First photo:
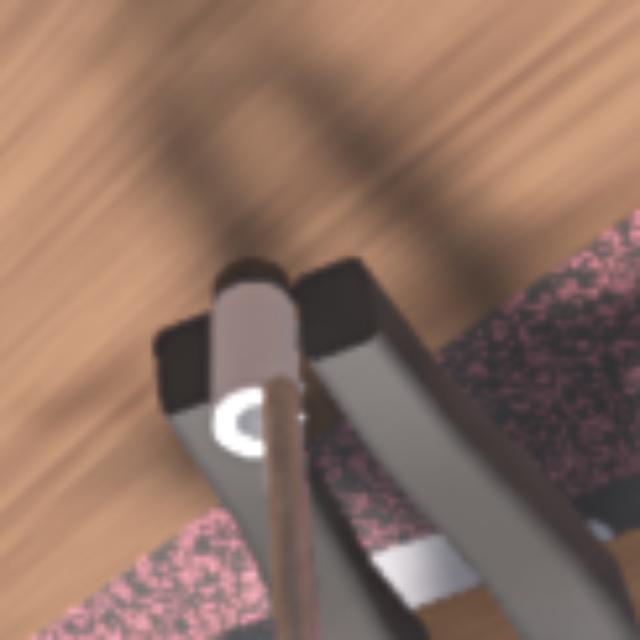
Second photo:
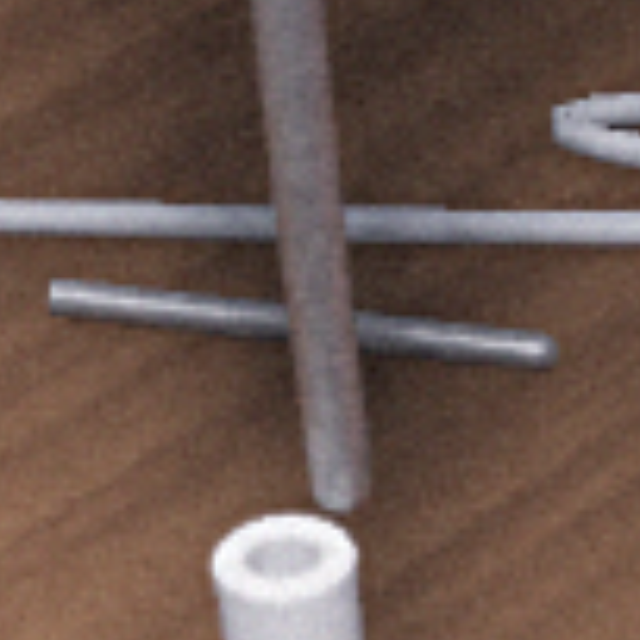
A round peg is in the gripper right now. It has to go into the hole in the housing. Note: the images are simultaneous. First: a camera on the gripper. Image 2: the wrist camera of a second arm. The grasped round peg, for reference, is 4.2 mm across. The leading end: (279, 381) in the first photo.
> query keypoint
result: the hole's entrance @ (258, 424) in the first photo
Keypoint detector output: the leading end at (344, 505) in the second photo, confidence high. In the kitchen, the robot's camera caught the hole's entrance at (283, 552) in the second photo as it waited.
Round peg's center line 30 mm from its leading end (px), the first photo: (297, 619)
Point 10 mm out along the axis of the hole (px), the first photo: (262, 492)
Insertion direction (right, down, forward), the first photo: [-0.16, -0.65, 0.74]
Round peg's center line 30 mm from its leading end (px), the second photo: (298, 114)
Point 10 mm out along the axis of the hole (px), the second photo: (269, 424)
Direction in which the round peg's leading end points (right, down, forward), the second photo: [0.04, 0.84, 0.54]
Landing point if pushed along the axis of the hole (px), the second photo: (344, 507)
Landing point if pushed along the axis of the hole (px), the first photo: (279, 380)
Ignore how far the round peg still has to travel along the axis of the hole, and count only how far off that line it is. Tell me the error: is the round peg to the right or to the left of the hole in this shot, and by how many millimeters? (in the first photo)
To the right, 2 millimeters
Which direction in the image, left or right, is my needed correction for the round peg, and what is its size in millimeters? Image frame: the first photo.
Left, 2 mm
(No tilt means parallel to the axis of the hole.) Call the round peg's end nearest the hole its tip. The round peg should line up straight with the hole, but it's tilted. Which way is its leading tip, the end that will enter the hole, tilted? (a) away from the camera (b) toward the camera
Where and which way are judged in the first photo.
b
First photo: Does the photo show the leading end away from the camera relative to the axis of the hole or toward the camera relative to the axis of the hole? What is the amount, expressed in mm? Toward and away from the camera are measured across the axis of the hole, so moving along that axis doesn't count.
Toward, 6 mm
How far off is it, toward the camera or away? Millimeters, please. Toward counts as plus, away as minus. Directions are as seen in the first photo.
+6 mm
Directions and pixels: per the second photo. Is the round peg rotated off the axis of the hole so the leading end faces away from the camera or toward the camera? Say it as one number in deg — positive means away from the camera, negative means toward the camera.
4
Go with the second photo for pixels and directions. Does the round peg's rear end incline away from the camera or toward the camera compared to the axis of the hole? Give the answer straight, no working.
Toward
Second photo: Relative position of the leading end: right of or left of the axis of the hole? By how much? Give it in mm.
Right, 4 mm
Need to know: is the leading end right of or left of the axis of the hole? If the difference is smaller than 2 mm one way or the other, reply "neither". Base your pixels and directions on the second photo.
Right
